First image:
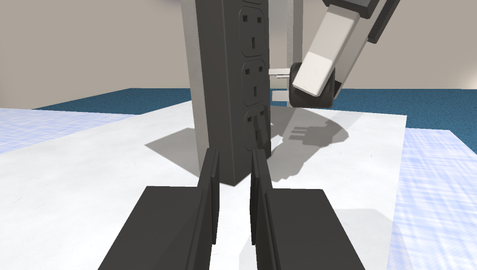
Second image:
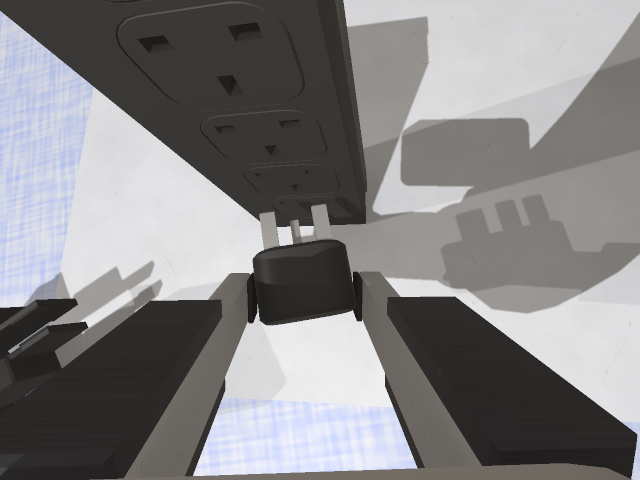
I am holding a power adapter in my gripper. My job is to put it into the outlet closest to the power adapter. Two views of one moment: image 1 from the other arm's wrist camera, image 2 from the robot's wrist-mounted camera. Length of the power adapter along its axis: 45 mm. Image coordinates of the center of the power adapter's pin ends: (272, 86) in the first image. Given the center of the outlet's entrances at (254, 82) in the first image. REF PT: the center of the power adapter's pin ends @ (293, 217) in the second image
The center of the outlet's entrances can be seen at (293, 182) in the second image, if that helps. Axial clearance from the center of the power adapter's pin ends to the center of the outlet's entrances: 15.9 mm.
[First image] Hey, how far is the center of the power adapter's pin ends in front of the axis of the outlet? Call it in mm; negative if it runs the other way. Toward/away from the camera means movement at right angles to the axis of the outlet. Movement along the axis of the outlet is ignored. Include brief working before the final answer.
The first image: tip at (272, 86), outlet at (254, 82)
The second image: tip at (293, 217), outlet at (293, 182)
Let g be the gap along the axis, d the offset away from the first image's camera, and s the offset downward in the first image
s ≈ 2.5 mm
In the first image it looks 14.0 mm out along the axis: 0.88 g + 0.48 d = 14.0
In the second image it looks 0.5 mm across the axis (right is positive): 0.99 d + 0.11 s = 0.5
Solving: g = 15.8 mm, d = 0.2 mm
=> -0.2

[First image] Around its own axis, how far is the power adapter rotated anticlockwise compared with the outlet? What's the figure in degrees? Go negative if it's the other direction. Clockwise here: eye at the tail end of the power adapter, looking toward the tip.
-12

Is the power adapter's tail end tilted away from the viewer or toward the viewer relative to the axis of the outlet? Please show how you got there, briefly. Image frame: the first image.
If it were straight, the power adapter would be seen about 65° from end-on
It's seen about 76° from end-on
Its tail end leans 76 - 65 = 11° away from the viewer, so its tip points toward the viewer
=> away

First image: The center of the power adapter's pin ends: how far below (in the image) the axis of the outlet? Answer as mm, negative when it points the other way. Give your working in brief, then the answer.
Tip at (272, 86), outlet at (254, 82)
Gap along the axis ≈ 15.9 mm
Pushed straight in, it lands at (254, 85)
Its miss has a component of 3.2 px toward the bottom of the picture
Scale that way ≈ 1.25 px/mm
Offset = 3.2 / 1.25 = 2.6 mm
=> 2.6

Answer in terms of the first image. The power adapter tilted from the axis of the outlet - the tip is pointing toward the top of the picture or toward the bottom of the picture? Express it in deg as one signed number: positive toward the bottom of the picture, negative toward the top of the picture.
2
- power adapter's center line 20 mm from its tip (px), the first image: (298, 86)
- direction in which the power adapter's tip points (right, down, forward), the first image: [-0.93, -0.06, 0.36]
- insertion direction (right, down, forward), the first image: [-0.85, -0.12, 0.52]
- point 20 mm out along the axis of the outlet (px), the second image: (292, 224)
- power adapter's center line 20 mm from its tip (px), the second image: (300, 259)
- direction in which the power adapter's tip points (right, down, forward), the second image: [-0.17, -0.95, 0.26]
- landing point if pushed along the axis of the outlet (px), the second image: (294, 184)

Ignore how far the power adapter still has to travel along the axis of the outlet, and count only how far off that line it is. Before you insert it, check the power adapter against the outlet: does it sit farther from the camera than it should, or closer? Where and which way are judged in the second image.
Farther

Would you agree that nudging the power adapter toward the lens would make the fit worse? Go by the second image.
No
